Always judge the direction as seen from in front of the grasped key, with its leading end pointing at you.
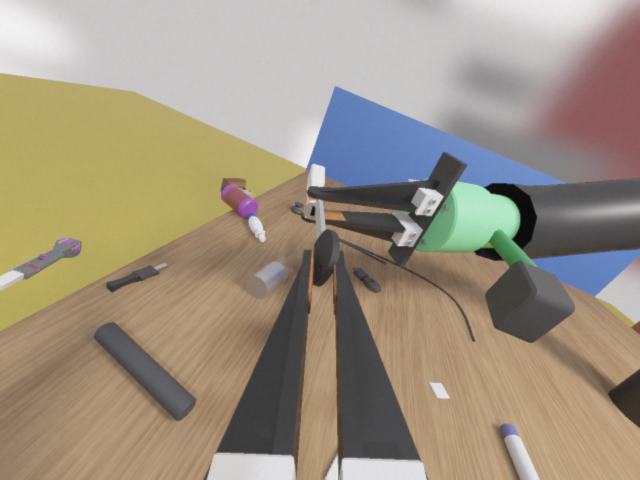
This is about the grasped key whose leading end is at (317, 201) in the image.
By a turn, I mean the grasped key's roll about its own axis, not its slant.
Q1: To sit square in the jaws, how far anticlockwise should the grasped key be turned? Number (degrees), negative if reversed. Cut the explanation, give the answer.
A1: -26.7

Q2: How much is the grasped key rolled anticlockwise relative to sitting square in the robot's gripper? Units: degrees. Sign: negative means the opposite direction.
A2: +26.7
